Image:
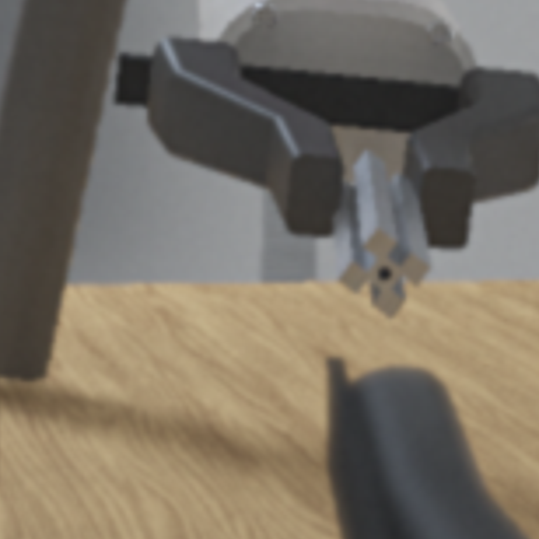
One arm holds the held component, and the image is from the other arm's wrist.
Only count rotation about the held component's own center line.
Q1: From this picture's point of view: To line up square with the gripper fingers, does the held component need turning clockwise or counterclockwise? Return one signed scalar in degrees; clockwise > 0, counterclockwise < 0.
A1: -31
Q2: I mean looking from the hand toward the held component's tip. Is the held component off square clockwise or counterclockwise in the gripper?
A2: counterclockwise
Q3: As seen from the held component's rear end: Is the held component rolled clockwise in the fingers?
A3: no
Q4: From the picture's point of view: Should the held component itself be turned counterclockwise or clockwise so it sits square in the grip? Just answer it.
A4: counterclockwise
